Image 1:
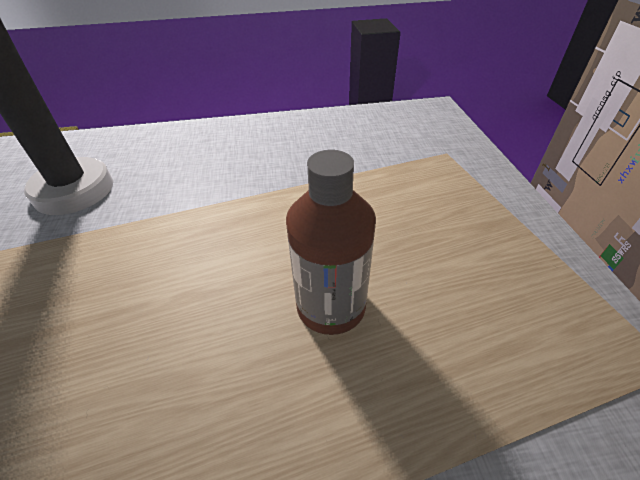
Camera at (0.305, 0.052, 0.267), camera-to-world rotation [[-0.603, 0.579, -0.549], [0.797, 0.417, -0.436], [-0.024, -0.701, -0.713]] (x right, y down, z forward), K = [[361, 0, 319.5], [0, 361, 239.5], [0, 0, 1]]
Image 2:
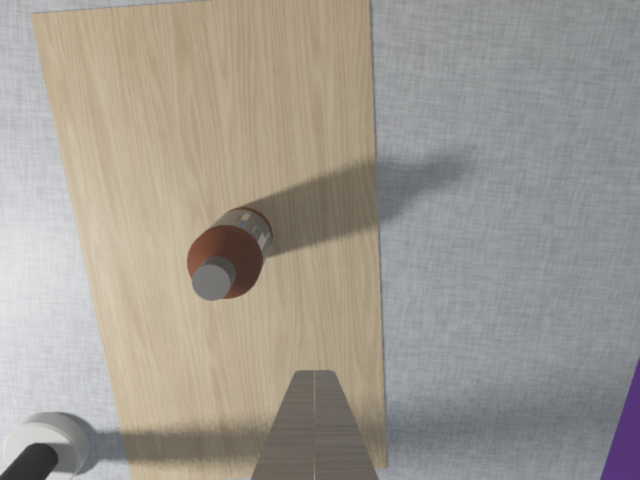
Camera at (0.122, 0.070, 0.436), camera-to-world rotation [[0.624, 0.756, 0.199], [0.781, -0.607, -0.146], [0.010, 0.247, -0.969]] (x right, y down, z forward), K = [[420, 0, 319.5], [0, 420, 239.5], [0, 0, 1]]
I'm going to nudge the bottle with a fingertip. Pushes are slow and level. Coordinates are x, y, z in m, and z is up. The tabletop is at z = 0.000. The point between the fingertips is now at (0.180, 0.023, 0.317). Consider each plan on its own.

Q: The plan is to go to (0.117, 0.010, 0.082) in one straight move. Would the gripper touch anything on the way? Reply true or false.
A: false

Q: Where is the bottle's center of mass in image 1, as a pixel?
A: (330, 258)

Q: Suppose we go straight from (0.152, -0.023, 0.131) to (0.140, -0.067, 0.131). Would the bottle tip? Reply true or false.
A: true
